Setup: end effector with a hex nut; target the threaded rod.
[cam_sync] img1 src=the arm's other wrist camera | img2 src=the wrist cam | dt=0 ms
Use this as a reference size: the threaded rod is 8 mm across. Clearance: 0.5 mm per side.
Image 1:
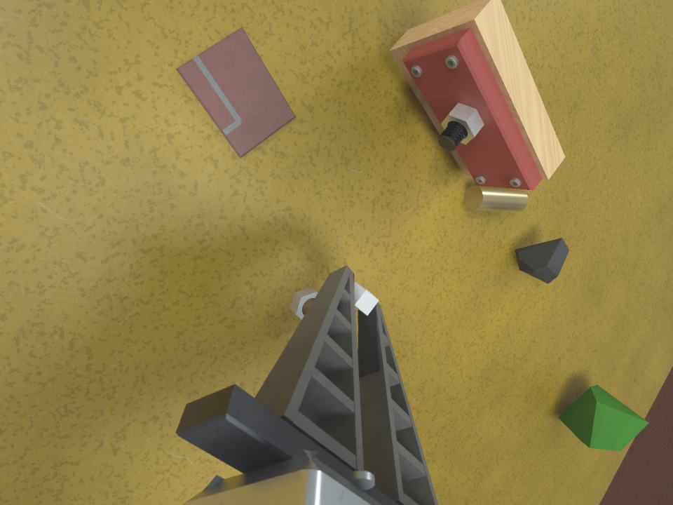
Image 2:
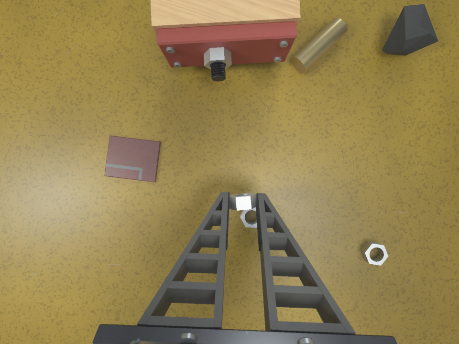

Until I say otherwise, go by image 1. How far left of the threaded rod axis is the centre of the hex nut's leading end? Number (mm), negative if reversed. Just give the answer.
-10

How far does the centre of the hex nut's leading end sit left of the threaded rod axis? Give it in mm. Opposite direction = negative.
-10

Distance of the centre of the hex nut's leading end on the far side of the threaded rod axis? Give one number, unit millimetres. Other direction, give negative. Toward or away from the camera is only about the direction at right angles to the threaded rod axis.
3
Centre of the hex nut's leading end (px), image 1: (363, 288)
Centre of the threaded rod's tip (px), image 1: (446, 143)
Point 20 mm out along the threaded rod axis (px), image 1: (414, 182)
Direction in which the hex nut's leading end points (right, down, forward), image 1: [0.62, -0.78, 0.11]
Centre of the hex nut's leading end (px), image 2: (242, 194)
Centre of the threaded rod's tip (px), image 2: (218, 79)
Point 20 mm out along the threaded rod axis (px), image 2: (220, 116)
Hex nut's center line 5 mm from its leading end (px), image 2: (243, 204)
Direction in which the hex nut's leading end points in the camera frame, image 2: [-0.10, -0.99, -0.03]
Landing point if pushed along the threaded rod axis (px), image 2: (236, 75)
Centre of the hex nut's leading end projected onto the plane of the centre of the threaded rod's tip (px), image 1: (463, 162)
